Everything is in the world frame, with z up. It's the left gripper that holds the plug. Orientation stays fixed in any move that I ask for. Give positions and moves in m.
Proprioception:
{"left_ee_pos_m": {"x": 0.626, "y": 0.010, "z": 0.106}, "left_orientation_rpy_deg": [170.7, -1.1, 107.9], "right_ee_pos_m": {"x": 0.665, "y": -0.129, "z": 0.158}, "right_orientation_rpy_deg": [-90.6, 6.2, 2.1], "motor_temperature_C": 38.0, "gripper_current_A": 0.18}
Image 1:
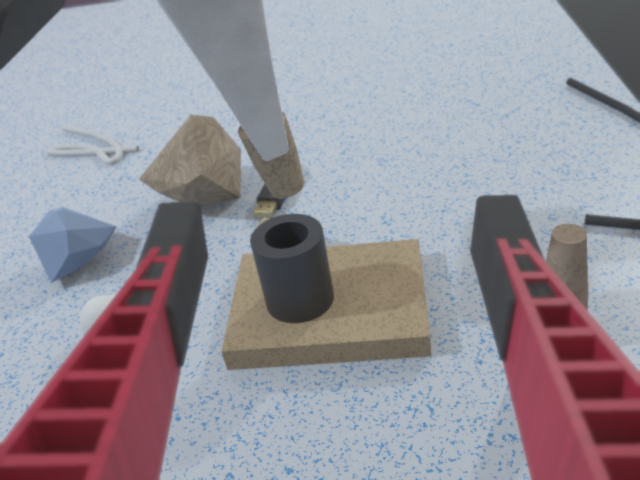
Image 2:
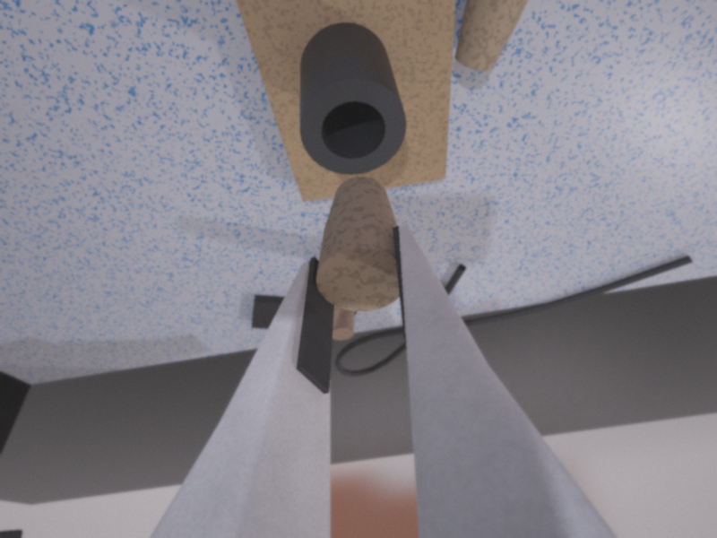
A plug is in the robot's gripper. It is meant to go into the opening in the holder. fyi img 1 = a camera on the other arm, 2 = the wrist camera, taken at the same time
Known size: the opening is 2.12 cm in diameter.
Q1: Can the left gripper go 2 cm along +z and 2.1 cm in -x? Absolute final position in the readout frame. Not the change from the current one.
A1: {"x": 0.605, "y": 0.010, "z": 0.126}

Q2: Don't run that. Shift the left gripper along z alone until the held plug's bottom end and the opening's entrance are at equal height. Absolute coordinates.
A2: {"x": 0.626, "y": 0.010, "z": 0.079}
